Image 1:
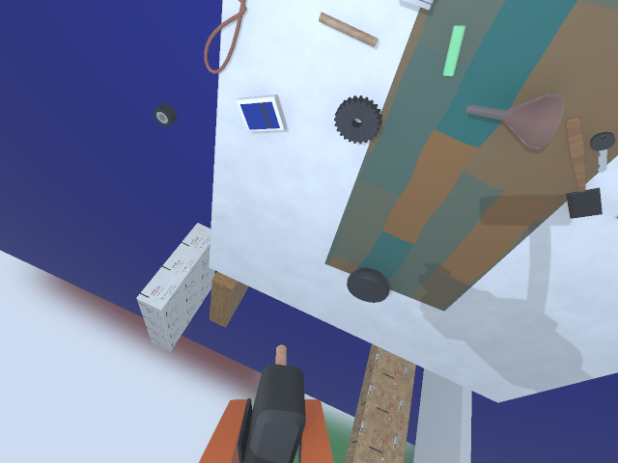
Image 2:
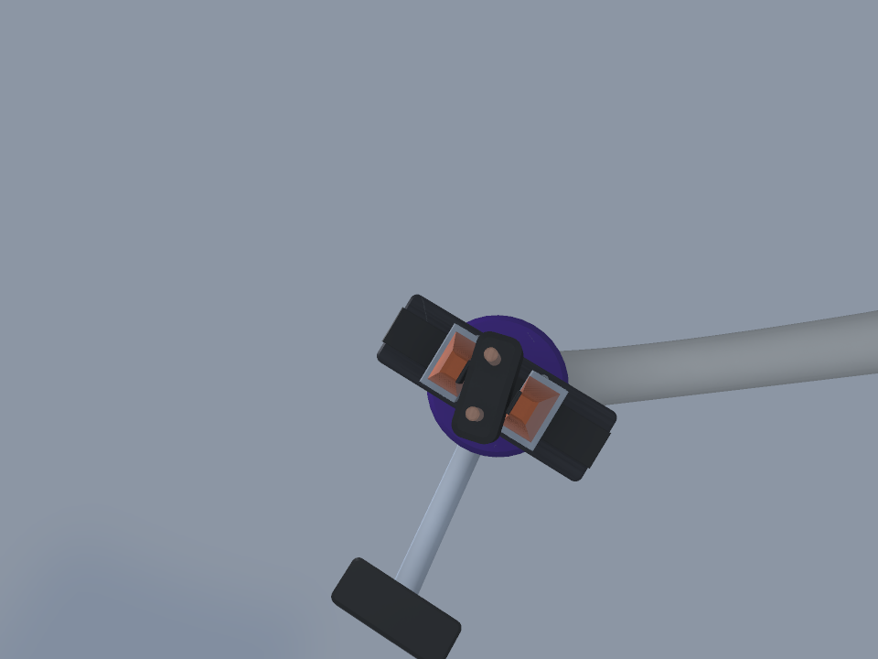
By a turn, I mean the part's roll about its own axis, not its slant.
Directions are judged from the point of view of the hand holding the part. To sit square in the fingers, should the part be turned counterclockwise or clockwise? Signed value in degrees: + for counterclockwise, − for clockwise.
14
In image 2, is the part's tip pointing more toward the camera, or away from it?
toward
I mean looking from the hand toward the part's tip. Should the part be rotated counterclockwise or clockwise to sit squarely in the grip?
counterclockwise
